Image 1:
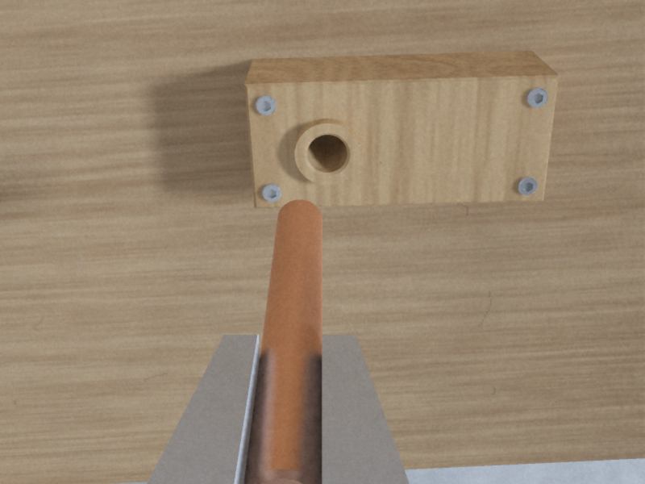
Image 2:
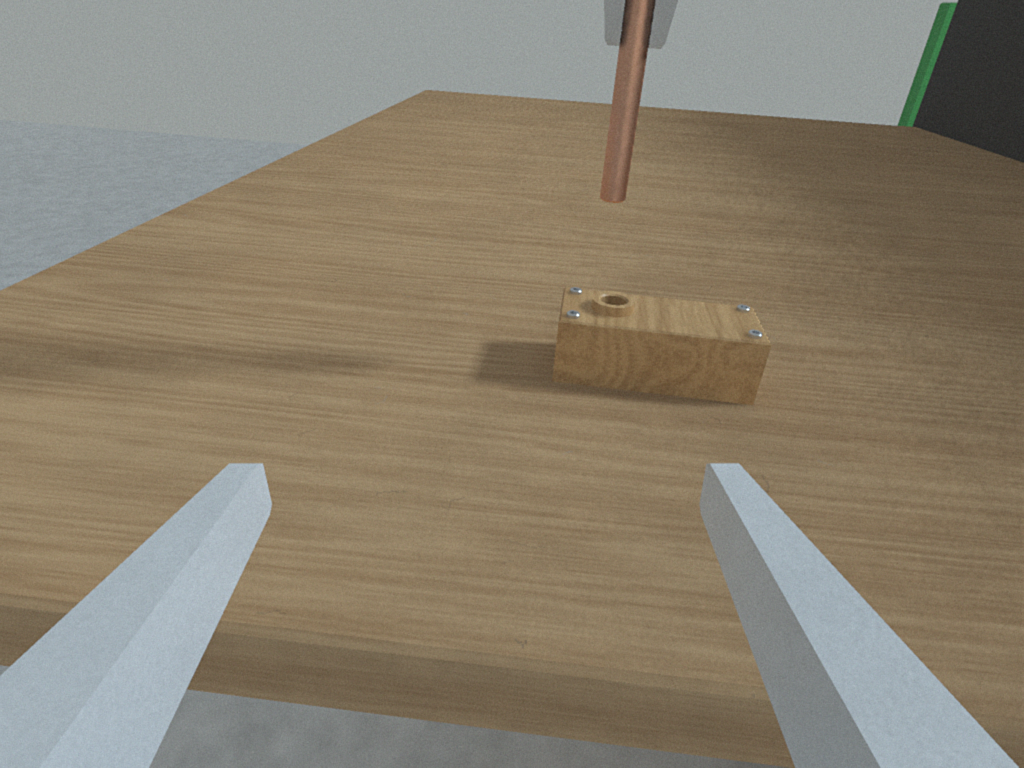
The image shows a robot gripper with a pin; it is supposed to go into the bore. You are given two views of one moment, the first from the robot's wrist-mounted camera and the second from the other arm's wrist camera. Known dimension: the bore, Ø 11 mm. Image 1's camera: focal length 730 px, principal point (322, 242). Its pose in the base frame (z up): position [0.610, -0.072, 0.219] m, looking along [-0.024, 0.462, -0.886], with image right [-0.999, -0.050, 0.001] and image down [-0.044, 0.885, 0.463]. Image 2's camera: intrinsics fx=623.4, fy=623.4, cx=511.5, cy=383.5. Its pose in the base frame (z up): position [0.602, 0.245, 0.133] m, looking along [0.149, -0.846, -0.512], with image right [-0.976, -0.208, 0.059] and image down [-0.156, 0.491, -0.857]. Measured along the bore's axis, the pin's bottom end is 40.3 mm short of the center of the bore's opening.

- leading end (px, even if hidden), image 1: (300, 218)
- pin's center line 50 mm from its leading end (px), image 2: (632, 53)
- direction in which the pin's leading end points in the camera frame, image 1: [0.00, -0.46, 0.89]
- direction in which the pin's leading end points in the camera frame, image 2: [-0.06, 0.86, 0.51]
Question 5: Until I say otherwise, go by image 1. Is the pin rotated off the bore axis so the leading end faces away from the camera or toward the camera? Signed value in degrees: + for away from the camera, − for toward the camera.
0.2
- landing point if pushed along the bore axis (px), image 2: (598, 297)
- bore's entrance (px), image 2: (613, 299)
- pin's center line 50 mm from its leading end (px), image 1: (291, 352)
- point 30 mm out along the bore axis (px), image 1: (328, 200)
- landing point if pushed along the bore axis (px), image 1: (304, 153)
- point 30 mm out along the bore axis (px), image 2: (624, 228)
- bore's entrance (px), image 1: (327, 154)
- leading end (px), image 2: (612, 199)
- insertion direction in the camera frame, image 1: [0.00, -0.46, 0.89]
